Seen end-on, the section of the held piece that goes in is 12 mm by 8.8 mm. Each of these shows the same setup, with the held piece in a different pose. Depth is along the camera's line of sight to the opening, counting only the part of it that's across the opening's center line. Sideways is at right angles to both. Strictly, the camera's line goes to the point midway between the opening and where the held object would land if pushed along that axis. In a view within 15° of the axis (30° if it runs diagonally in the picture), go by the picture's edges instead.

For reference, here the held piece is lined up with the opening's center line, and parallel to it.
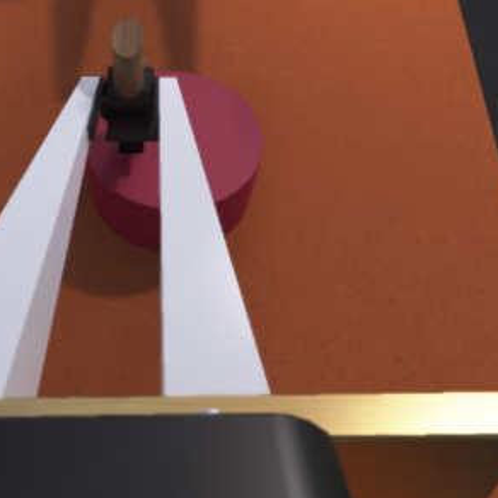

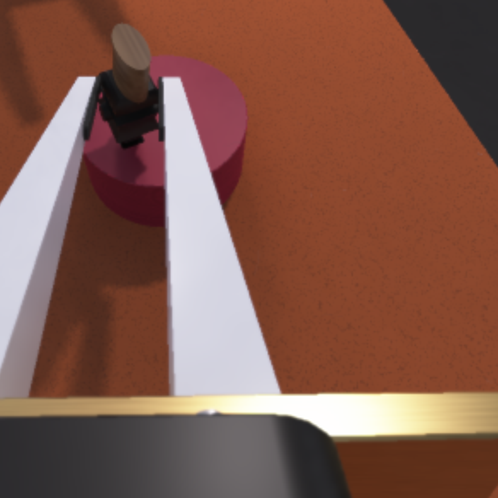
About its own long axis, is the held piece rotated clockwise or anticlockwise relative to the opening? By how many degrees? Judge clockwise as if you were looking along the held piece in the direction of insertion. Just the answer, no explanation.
2 degrees anticlockwise
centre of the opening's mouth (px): x=129, y=134
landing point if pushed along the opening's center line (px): x=129, y=135

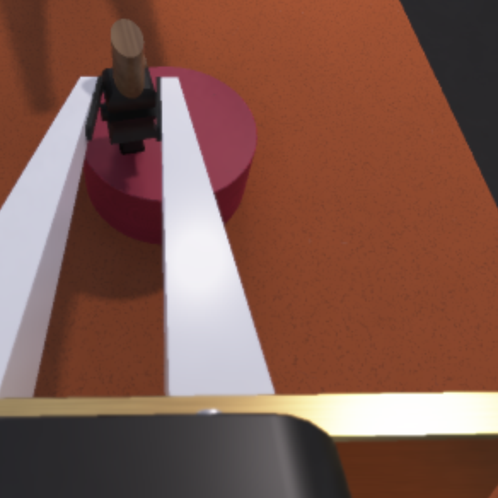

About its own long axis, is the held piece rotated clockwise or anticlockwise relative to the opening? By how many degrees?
0 degrees
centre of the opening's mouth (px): x=130, y=141
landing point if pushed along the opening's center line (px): x=131, y=141

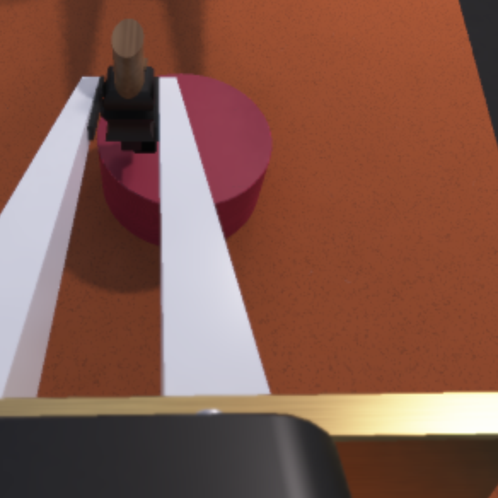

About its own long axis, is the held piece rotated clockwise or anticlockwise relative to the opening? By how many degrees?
0 degrees
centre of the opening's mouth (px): x=144, y=141
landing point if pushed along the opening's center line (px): x=132, y=148

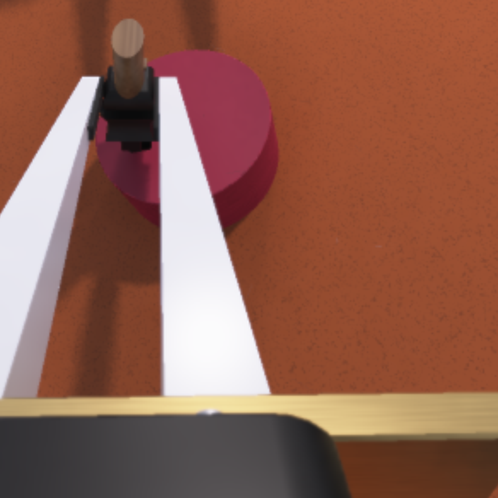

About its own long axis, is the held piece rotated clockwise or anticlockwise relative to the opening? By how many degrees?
0 degrees
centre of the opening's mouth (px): x=140, y=137
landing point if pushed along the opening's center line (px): x=134, y=145

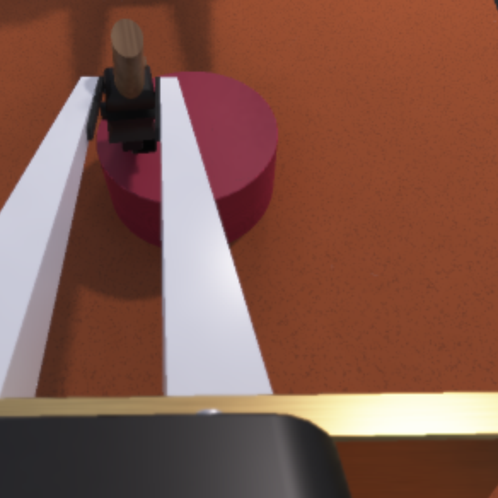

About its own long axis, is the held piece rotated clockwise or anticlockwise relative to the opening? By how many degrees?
8 degrees anticlockwise
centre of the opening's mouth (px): x=144, y=141
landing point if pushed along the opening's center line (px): x=131, y=142

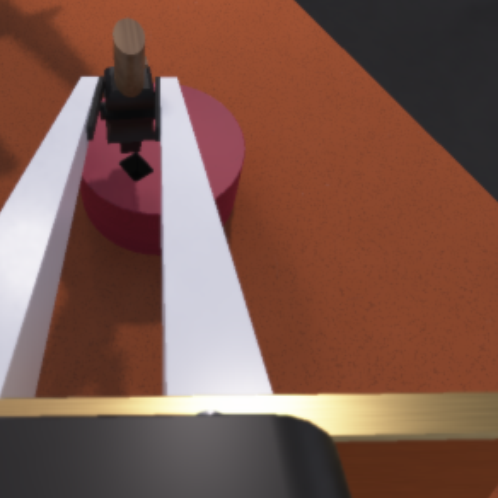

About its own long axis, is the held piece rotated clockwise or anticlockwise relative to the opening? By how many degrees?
30 degrees clockwise
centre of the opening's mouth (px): x=136, y=166
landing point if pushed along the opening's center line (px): x=130, y=160

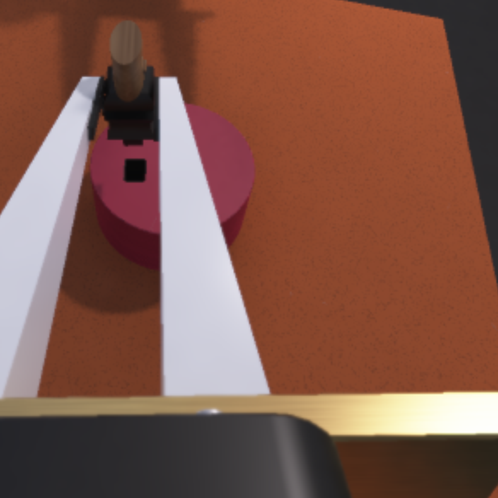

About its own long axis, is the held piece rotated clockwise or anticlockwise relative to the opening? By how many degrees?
0 degrees
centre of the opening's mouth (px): x=135, y=170
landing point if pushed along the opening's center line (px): x=135, y=169
